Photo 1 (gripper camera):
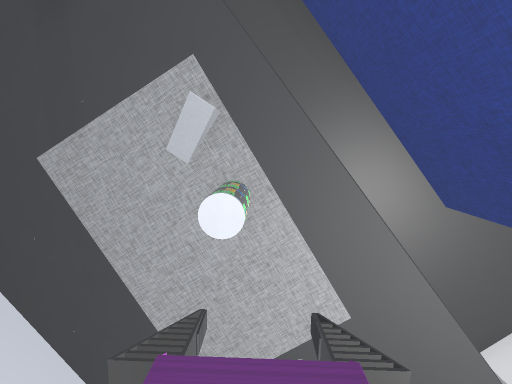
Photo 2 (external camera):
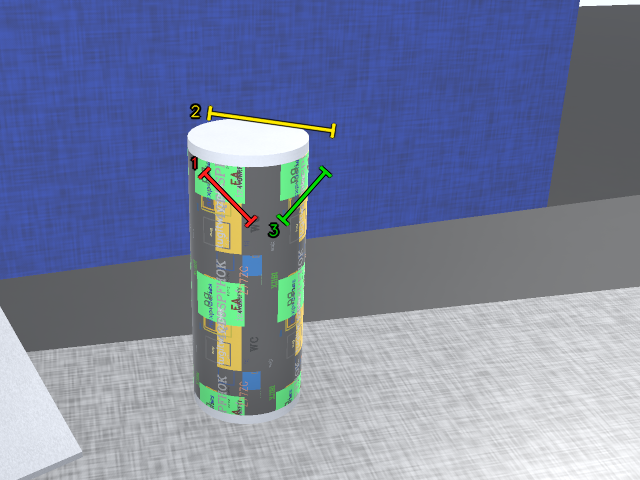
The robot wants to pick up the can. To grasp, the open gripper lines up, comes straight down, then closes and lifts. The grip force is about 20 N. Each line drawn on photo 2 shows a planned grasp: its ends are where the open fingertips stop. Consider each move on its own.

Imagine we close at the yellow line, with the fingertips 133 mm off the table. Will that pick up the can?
No.

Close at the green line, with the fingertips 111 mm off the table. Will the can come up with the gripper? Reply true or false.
false
